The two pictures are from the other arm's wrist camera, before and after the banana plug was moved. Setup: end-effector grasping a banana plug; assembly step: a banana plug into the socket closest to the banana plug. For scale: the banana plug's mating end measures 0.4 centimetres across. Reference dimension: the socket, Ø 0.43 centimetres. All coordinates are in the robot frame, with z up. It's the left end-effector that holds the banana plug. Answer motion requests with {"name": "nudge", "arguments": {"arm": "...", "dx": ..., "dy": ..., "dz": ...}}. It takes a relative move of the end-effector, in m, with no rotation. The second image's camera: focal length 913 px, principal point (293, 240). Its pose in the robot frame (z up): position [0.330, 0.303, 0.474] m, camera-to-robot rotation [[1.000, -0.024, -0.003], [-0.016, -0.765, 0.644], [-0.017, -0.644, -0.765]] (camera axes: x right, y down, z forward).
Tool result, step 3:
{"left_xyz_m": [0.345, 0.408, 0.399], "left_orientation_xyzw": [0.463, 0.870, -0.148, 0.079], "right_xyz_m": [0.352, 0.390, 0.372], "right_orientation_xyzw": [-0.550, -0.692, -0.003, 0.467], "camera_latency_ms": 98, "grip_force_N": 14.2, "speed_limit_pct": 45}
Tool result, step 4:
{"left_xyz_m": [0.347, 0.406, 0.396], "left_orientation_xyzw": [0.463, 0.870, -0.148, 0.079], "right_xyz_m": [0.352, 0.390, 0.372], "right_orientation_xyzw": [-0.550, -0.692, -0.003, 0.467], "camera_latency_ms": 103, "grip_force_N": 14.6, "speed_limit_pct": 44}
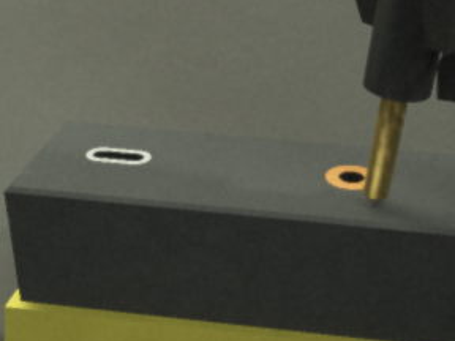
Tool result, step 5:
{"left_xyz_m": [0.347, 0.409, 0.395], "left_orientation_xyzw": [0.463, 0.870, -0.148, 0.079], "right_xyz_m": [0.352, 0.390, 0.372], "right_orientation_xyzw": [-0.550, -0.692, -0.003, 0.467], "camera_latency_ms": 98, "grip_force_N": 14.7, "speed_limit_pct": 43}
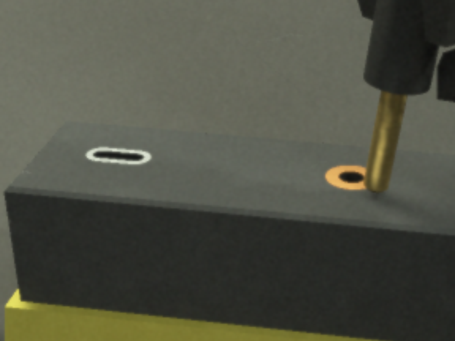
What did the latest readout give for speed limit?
43%
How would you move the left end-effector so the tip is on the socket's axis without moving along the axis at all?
{"name": "nudge", "arguments": {"arm": "left", "dx": -0.003, "dy": 0.006, "dz": -0.002}}
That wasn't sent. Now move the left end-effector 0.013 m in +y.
{"name": "nudge", "arguments": {"arm": "left", "dx": 0.000, "dy": 0.013, "dz": 0.000}}
